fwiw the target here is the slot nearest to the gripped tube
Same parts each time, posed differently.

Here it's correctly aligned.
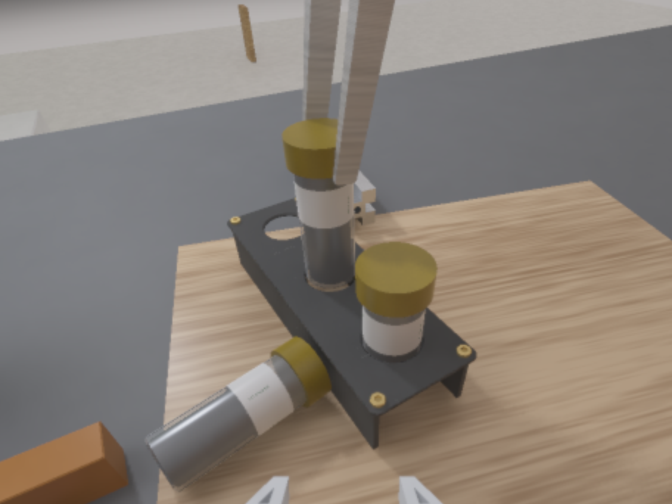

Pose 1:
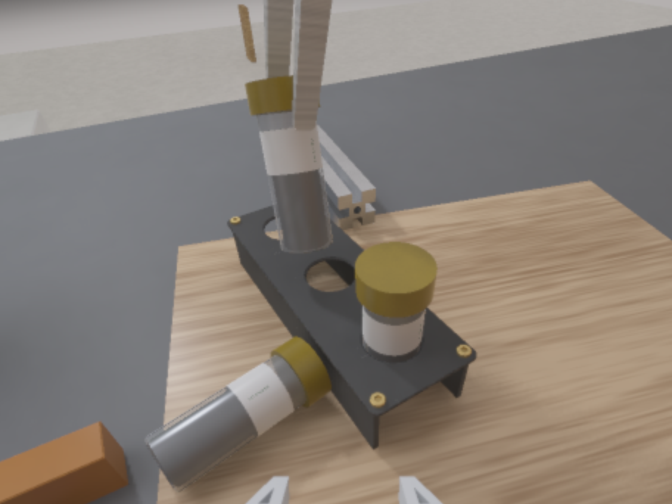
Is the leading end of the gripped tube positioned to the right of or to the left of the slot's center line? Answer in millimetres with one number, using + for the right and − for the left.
-11
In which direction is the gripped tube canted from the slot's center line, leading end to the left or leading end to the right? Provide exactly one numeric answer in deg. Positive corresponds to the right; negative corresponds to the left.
2.8
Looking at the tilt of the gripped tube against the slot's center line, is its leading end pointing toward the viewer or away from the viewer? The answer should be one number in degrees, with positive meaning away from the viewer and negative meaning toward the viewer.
-21.0
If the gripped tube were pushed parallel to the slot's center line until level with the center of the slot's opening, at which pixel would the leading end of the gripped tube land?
(310, 273)

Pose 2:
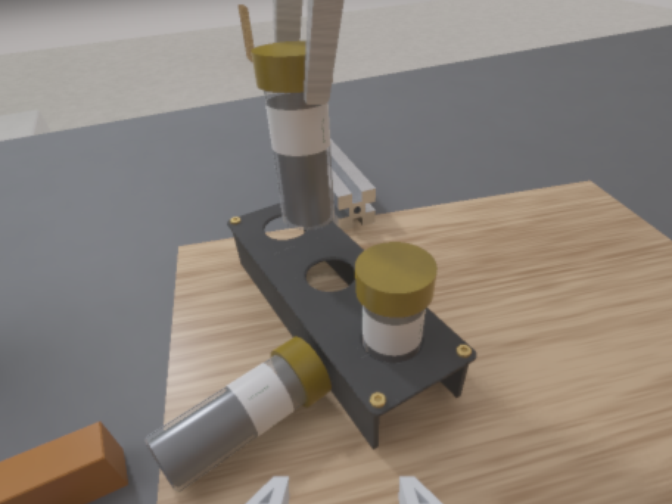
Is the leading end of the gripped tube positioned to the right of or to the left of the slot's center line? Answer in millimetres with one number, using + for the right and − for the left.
-9
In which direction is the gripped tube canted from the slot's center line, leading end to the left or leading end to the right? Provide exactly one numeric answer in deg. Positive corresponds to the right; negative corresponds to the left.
-0.3
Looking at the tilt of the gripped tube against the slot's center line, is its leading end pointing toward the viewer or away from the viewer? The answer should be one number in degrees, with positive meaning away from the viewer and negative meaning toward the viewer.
-3.5
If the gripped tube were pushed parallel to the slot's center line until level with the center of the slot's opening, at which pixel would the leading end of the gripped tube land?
(313, 261)
